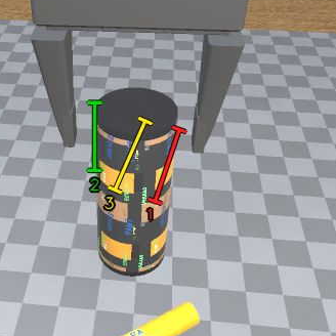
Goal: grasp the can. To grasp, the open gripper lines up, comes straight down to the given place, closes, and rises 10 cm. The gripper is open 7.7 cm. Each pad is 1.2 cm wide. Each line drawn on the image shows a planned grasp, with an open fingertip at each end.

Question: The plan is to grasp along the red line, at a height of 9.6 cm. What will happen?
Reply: It slips out of the fingers as they lift.
